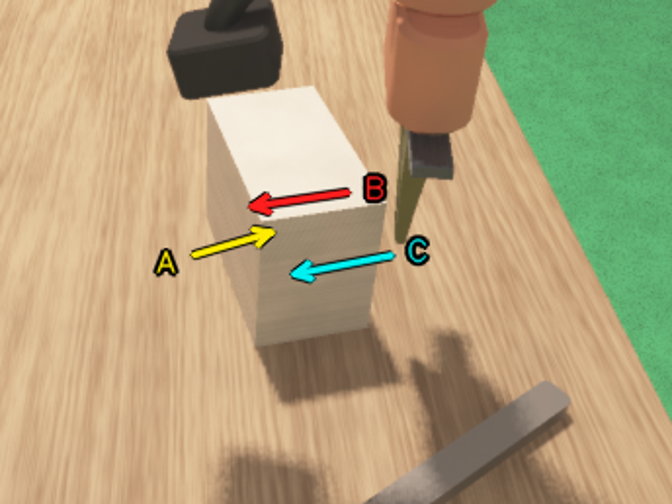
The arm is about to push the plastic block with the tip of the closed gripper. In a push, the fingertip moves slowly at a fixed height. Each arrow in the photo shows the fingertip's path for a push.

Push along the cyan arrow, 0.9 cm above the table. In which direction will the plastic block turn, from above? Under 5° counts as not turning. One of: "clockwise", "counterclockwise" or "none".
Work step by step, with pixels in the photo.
The push goes from (391, 255) to (294, 274).
In the photo, it goes mostly left.
The center of mass is at (285, 210). Projected to the push's height, it's at (282, 256).
The push's line passes below the center of mass.
Pushing left, below the center of mass, turns it clockwise.
Answer: clockwise
